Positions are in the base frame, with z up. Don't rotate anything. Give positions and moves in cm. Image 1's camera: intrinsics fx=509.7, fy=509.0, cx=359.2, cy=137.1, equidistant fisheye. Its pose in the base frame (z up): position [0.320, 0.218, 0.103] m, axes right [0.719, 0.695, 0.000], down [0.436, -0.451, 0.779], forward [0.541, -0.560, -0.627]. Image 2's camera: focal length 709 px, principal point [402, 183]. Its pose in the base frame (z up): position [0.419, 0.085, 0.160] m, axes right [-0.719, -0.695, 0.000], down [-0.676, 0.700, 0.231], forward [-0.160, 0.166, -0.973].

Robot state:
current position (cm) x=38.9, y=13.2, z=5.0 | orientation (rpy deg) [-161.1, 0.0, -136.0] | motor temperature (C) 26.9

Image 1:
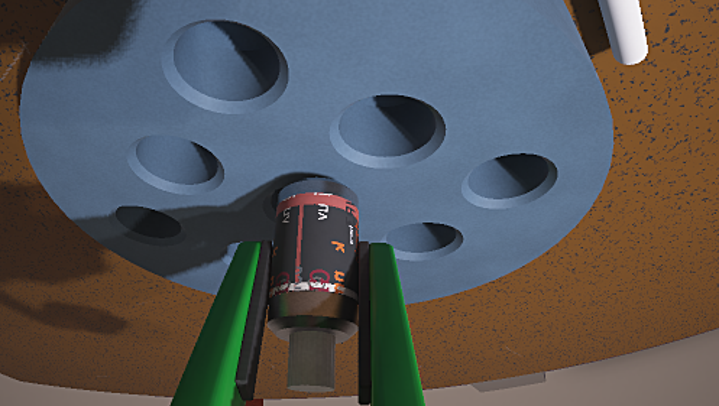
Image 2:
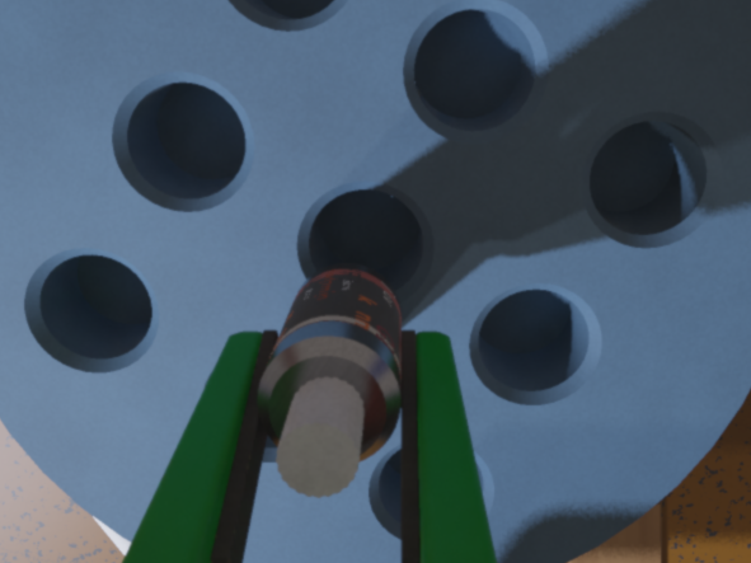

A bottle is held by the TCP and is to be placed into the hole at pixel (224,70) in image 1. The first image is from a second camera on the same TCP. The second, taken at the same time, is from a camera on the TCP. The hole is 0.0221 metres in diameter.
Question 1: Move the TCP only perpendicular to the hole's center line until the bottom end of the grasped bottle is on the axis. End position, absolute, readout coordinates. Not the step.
x=34.8, y=15.0, z=5.0
